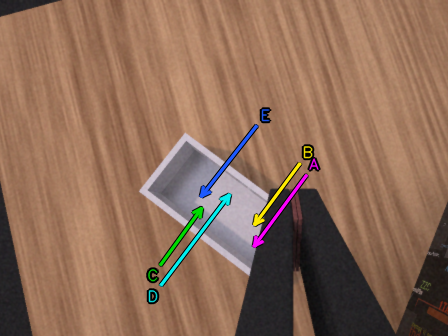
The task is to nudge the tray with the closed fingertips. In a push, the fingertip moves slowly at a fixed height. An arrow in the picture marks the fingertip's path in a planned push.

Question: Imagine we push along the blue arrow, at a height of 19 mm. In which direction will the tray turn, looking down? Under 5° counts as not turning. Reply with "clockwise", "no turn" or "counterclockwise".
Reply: counterclockwise
